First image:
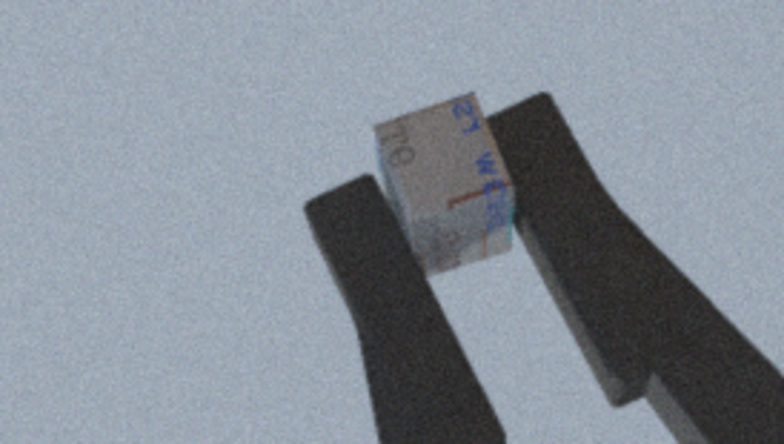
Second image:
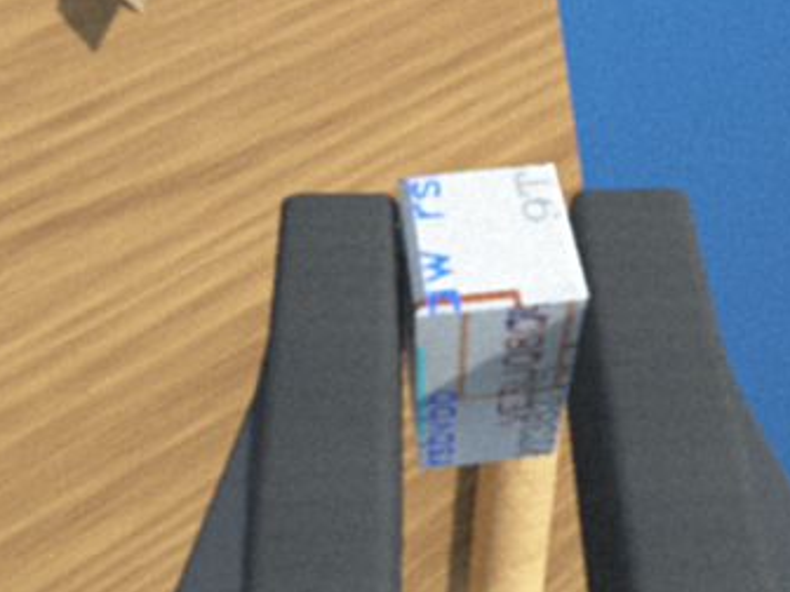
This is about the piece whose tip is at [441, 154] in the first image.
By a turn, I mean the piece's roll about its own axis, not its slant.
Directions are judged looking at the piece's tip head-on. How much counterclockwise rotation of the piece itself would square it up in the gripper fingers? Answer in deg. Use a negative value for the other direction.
6
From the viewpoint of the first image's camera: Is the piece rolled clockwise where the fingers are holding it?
Yes
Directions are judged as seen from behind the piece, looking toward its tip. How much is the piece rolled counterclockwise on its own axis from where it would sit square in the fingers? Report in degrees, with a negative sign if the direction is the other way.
6
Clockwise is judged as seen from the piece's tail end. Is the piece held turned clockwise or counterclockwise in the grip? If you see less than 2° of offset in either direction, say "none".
Counterclockwise
